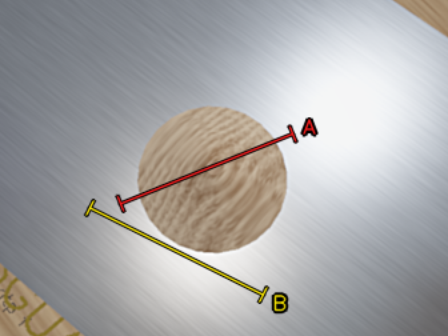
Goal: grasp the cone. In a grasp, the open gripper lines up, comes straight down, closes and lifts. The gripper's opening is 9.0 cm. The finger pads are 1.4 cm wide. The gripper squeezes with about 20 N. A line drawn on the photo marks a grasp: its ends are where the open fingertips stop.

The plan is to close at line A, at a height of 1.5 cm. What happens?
It slips out of the fingers as they lift.
